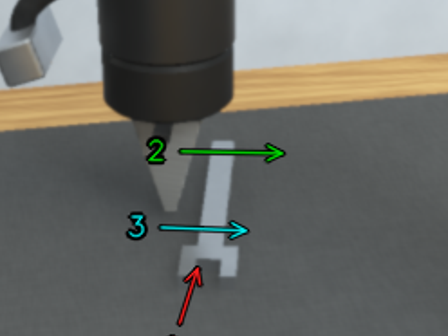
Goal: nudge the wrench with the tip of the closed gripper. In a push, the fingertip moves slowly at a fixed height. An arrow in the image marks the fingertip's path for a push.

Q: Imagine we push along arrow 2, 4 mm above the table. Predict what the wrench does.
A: It slides, and turns clockwise by about 25° (seen from above).
